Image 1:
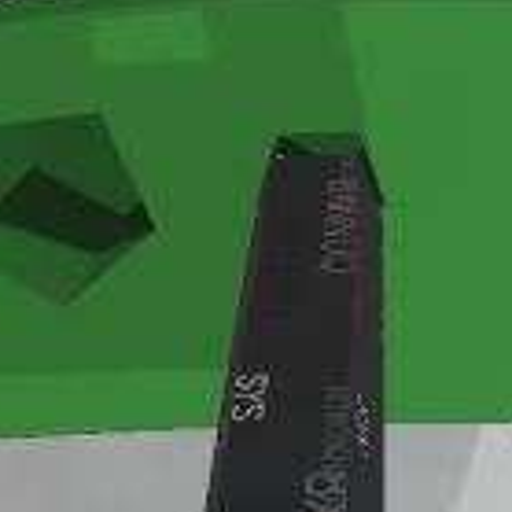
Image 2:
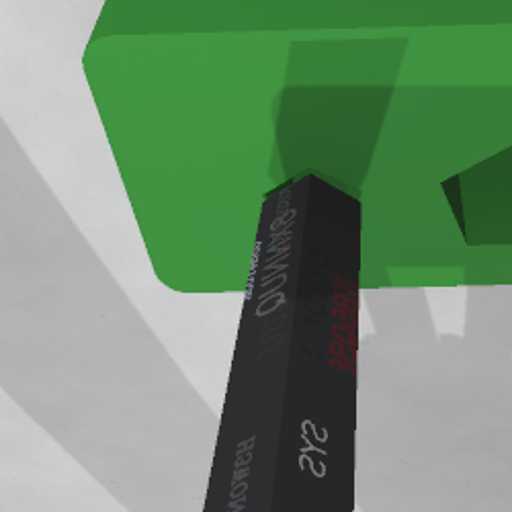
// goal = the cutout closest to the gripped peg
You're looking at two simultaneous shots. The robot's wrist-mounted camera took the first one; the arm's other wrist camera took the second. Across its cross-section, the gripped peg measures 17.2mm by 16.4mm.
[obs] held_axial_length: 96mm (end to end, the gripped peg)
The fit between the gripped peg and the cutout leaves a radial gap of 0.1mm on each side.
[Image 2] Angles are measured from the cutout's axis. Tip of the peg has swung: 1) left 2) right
2

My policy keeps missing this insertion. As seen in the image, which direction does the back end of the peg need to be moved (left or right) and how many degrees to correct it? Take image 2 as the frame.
Right, 2 degrees

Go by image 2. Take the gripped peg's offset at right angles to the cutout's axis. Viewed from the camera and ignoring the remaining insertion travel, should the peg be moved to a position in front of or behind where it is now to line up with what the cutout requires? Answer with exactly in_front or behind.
behind

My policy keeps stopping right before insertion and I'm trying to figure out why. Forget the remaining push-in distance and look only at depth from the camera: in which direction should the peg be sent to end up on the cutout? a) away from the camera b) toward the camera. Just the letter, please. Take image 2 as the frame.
a

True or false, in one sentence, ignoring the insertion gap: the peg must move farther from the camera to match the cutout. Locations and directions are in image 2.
True, it must move farther from the camera.

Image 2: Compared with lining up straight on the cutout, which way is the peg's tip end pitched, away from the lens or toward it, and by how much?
Away from the lens, 10°

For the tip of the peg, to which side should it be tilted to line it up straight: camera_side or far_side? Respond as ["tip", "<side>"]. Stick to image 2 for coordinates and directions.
["tip", "camera_side"]

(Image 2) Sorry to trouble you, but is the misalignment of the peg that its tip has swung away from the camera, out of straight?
Yes
